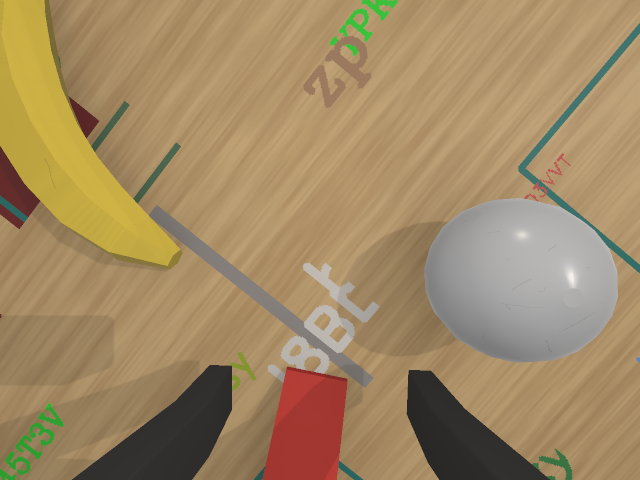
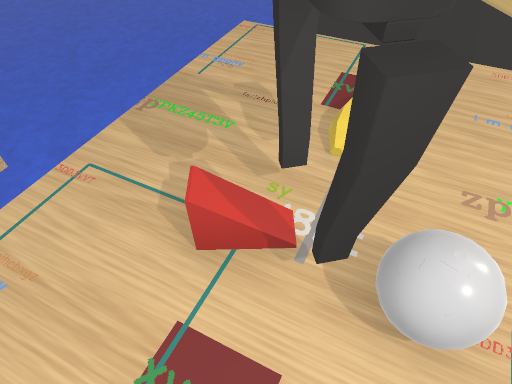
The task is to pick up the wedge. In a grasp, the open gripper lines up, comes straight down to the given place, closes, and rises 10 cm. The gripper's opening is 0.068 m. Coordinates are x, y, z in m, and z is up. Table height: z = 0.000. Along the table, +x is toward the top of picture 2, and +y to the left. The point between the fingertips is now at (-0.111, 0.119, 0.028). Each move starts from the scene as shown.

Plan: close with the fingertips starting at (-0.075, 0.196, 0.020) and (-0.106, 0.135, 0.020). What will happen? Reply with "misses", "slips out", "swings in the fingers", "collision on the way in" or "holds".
slips out

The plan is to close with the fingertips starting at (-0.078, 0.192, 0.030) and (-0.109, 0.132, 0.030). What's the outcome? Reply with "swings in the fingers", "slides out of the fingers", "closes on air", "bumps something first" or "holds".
slides out of the fingers

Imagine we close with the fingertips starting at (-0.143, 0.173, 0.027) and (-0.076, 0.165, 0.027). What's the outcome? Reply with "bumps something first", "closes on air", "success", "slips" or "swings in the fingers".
success
